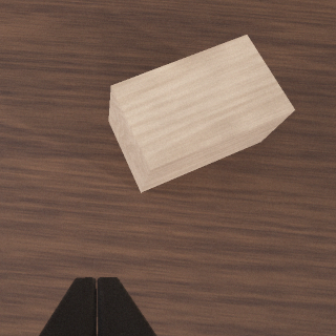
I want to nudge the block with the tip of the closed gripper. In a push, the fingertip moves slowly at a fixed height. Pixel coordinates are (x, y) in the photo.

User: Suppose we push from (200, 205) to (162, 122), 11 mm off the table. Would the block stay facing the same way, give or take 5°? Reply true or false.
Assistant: false
